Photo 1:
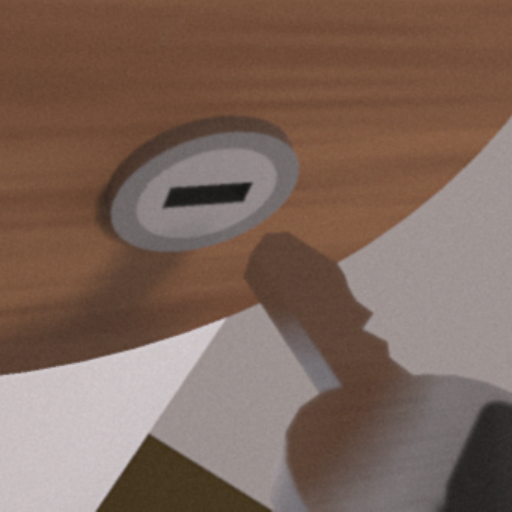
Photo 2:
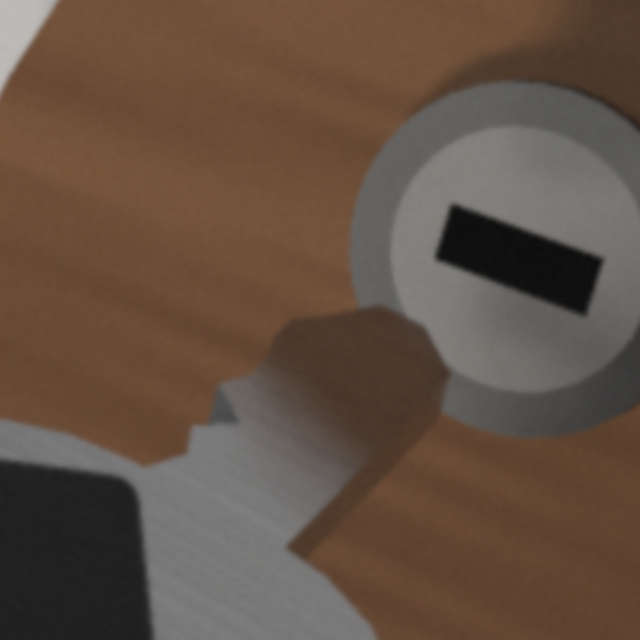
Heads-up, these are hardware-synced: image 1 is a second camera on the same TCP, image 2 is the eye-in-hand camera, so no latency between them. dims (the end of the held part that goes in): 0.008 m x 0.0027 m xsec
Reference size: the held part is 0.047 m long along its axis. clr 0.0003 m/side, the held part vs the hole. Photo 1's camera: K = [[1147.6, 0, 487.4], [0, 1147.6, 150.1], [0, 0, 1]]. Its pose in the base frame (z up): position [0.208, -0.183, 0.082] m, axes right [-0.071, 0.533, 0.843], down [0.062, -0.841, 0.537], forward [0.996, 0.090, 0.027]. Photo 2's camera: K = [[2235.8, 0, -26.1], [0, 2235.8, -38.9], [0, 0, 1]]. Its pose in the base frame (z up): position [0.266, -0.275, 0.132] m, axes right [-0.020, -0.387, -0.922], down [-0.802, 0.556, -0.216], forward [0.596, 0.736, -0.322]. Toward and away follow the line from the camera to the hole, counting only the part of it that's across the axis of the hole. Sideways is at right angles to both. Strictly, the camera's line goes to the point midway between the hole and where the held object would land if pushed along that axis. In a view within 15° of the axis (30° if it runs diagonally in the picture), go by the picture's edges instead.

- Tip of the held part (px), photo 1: (273, 244)
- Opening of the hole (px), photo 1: (208, 194)
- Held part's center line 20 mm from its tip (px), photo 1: (373, 386)
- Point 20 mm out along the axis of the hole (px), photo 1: (273, 368)
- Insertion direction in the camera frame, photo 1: [-0.42, -0.76, 0.50]
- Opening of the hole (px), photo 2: (517, 258)
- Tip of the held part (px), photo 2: (396, 337)
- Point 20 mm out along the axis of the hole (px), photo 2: (389, 294)
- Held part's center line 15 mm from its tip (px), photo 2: (257, 468)
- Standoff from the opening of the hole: 9.5 mm
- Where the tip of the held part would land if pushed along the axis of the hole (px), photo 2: (455, 317)
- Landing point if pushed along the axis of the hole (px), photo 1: (241, 166)
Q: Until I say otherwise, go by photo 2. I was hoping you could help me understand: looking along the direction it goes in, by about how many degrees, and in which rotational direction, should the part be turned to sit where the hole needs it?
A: 5° counterclockwise
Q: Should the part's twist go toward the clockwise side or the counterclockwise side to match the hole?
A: counterclockwise
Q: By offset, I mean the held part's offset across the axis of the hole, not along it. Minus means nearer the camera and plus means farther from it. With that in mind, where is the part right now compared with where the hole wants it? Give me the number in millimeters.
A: +4.3 mm
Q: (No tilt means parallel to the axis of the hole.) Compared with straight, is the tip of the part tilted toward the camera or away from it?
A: The tip is tilted 11° toward the camera.
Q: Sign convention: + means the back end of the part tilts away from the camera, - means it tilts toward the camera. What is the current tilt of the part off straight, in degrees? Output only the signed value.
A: +11
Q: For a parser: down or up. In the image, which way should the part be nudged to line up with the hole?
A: up
